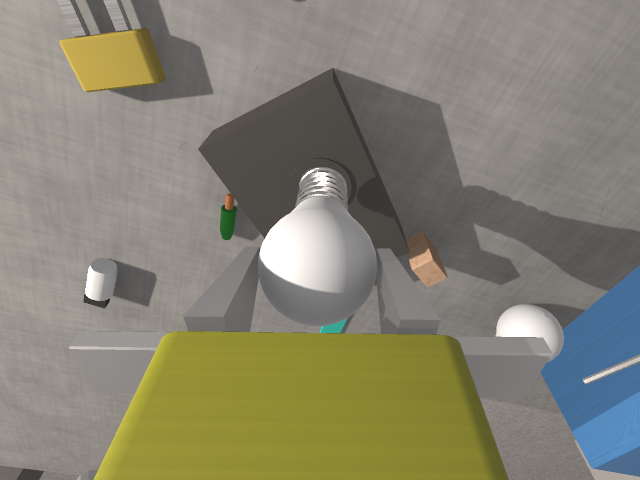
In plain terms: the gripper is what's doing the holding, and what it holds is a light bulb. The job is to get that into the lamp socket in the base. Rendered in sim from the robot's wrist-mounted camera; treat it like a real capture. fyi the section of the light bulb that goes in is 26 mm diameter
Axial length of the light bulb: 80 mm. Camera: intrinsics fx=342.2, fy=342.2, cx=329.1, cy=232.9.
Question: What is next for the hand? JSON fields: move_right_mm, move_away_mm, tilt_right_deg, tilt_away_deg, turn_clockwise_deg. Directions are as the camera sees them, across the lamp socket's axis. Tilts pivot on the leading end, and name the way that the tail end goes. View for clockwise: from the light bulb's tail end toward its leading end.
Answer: {"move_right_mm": -1.7, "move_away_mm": 8.0, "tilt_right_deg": 1, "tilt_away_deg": -6, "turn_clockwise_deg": 0}
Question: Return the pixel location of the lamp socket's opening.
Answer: [320, 188]
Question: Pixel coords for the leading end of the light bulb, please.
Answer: [323, 186]
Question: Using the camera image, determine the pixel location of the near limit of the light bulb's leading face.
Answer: [324, 167]
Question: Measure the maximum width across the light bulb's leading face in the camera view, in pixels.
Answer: 44
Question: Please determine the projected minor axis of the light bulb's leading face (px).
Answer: 37
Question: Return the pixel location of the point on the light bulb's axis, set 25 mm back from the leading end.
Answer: [321, 217]
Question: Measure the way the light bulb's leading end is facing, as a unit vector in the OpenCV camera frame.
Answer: [0.03, -0.68, 0.74]
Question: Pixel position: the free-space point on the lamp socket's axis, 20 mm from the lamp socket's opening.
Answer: [319, 206]
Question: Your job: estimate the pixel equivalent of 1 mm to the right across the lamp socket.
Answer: 1.7
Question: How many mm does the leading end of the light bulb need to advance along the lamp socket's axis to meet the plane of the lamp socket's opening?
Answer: 13 mm
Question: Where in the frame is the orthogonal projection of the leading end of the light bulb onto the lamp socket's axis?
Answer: [319, 199]
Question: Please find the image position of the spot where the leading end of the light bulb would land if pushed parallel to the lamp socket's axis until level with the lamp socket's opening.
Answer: [323, 175]
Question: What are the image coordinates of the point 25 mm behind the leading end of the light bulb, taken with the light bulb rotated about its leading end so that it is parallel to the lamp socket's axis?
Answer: [322, 212]
